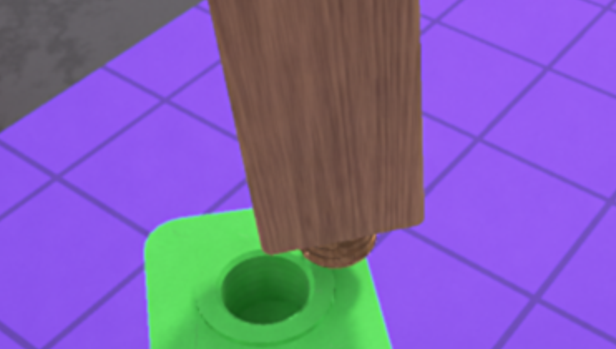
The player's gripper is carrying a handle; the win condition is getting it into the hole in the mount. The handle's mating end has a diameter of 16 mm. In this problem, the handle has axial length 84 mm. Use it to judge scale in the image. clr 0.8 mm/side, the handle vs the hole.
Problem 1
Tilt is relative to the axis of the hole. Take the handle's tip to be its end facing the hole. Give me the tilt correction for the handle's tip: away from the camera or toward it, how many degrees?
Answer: Toward the camera, 2°
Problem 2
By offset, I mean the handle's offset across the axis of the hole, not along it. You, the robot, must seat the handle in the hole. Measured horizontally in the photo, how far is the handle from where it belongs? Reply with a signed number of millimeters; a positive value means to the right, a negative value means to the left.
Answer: +14.8 mm
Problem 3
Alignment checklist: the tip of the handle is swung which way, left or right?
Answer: right
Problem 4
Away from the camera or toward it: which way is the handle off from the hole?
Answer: away
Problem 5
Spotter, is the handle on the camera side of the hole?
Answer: No
